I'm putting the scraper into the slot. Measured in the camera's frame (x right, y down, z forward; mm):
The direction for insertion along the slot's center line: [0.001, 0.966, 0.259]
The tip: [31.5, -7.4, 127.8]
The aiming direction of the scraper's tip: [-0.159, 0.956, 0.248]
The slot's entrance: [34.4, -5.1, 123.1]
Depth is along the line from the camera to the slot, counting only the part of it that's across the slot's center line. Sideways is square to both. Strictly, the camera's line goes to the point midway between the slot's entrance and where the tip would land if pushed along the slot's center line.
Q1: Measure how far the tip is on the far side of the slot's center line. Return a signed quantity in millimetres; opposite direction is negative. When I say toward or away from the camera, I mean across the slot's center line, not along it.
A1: 4.3
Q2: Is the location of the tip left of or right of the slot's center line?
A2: Left
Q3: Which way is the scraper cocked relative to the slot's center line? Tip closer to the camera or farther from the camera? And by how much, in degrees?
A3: 2.9° closer
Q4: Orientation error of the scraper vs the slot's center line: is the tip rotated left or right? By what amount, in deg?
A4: 8.8° left
